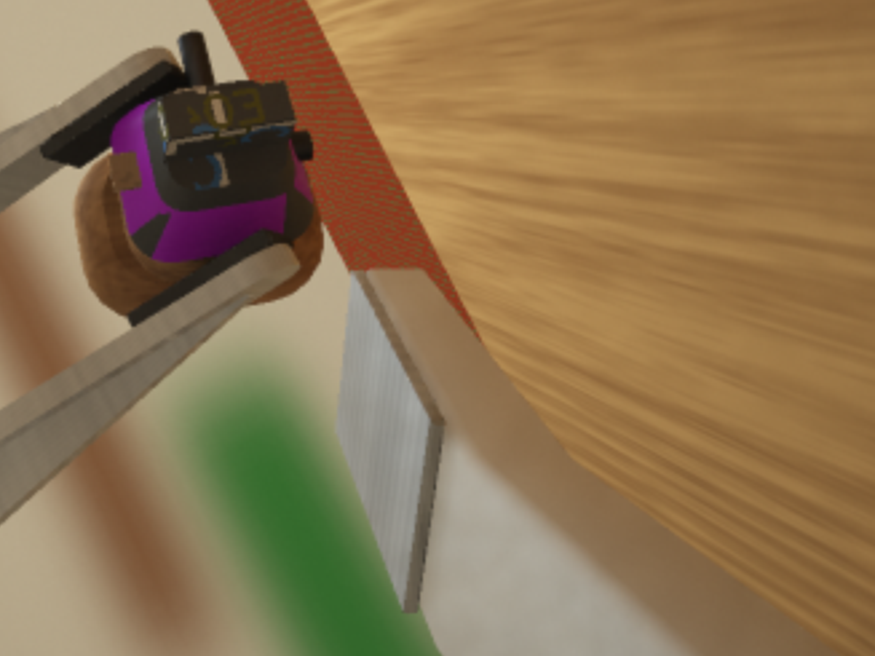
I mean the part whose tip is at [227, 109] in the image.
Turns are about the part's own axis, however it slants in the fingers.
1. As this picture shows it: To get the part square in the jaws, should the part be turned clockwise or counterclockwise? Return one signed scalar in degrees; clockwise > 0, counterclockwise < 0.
-17
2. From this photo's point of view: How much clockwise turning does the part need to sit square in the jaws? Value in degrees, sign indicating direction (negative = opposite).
-17
